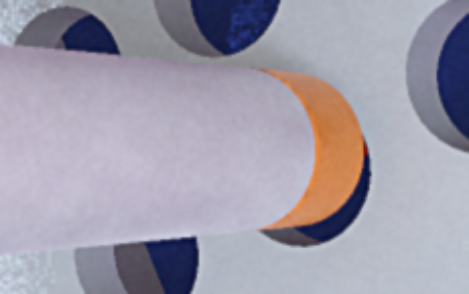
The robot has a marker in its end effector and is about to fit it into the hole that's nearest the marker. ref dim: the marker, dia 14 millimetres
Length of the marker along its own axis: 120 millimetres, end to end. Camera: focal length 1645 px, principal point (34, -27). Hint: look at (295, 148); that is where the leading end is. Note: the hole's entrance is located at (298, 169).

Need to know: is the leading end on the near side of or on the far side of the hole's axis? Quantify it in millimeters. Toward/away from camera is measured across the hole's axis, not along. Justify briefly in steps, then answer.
Leading end at (295, 148), hole at (298, 169)
Gap along the axis ≈ 2.6 mm
Pushed straight in, it lands at (307, 149)
Its miss has a component of 9.5 px to the near side
Scale that way ≈ 9.83 px/mm
Offset = 9.5 / 9.83 = 1.0 mm
Answer: near side, 1.0 mm
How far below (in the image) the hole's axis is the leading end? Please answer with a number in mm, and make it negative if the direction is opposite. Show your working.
Leading end at (295, 148), hole at (298, 169)
Gap along the axis ≈ 2.6 mm
Pushed straight in, it lands at (307, 149)
Its miss has a component of 20.0 px toward the top of the picture
Scale that way ≈ 10.81 px/mm
Offset = 20.0 / 10.81 = 1.9 mm
Answer: -1.9
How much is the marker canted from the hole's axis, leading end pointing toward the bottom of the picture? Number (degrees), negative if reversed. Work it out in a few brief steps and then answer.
Leading end at (295, 148)
30 mm back along its center line: (136, 148)
If it were straight, that would be at (123, 146)
The difference has a component of 2.1 px toward the bottom of the picture
At about 13.13 px/mm, that's 2.1 / 13.13 = 0.2 mm
Its tail end leans asin(0.2 / 30) = 0° that way
Answer: 0
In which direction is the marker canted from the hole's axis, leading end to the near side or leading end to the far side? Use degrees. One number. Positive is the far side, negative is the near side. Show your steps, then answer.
If it were straight, the marker would be seen about 26° from end-on
It's seen about 23° from end-on
Its tail end leans 26 - 23 = 3° to the near side, so its leading end points to the far side
Answer: +3
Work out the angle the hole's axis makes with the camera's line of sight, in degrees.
26°
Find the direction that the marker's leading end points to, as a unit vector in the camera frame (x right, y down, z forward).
[0.54, 0.09, 0.84]
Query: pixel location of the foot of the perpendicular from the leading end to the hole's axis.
(286, 169)
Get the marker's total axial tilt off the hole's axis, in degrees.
2°
